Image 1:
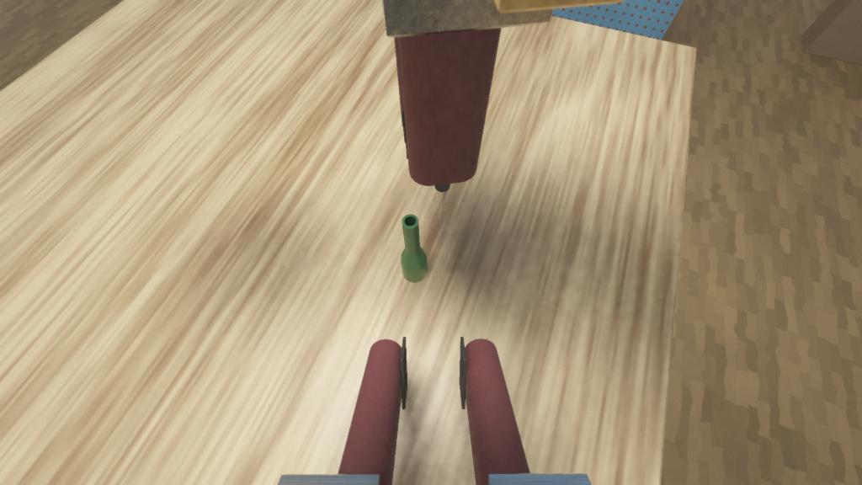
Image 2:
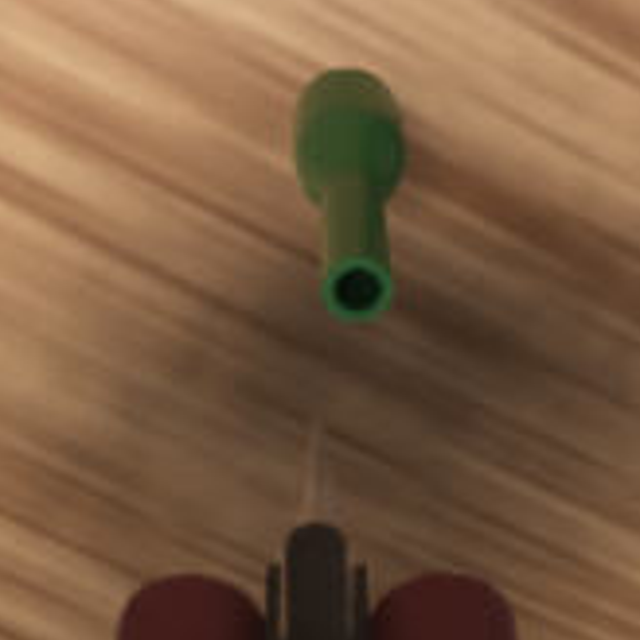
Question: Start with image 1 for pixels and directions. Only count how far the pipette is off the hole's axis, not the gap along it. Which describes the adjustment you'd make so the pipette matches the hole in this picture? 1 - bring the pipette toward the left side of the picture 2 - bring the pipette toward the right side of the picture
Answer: 1
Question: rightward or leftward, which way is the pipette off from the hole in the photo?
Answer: rightward
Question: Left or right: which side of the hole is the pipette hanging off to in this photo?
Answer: right
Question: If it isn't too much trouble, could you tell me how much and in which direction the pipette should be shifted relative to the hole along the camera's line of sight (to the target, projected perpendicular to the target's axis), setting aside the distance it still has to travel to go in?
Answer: 3.3 mm away from the camera
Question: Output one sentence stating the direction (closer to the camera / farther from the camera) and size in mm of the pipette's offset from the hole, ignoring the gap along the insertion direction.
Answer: The pipette is 3.3 mm closer to the camera.
